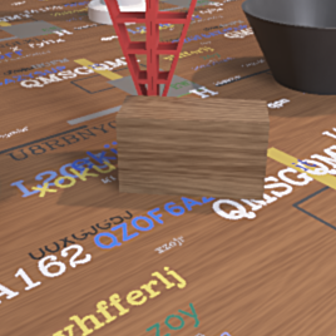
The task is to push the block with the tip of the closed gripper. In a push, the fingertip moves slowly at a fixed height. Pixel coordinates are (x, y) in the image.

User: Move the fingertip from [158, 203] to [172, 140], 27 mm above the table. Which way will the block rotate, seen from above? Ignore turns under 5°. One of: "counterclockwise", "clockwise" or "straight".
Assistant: clockwise
